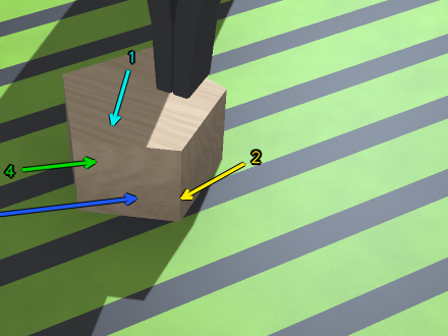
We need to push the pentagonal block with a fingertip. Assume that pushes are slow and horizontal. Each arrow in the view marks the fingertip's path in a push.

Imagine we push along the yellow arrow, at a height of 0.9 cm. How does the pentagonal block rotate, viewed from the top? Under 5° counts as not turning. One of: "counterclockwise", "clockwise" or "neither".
clockwise
